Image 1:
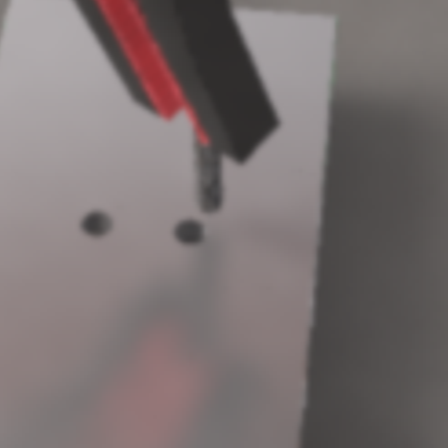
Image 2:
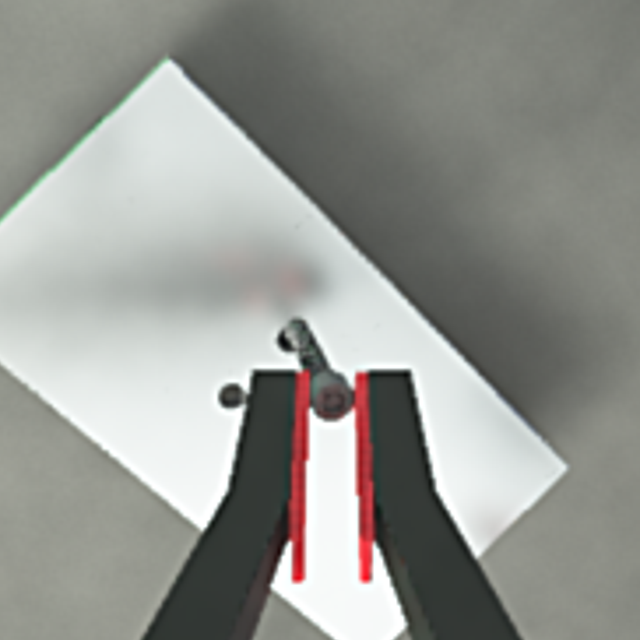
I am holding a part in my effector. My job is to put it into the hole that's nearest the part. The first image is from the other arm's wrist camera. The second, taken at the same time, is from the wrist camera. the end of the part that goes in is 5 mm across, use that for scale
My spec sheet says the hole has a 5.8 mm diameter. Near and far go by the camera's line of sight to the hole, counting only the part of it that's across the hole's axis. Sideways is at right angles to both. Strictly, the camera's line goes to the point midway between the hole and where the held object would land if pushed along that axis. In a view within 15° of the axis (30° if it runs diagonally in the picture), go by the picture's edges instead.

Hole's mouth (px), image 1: (190, 231)
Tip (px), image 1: (209, 203)
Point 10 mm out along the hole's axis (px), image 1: (190, 193)
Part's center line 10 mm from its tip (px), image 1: (208, 165)
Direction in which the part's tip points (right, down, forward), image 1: [0.04, 0.61, 0.79]
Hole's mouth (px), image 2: (290, 339)
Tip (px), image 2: (296, 329)
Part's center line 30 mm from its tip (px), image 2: (331, 397)
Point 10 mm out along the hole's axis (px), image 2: (300, 358)
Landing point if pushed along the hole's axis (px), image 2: (292, 320)
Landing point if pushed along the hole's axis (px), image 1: (208, 221)
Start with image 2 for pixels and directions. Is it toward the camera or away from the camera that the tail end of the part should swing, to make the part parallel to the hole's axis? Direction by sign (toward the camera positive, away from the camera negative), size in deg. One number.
2
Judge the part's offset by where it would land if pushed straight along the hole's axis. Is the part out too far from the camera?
No
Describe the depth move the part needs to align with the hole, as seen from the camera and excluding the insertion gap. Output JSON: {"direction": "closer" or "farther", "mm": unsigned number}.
{"direction": "farther", "mm": 3.4}
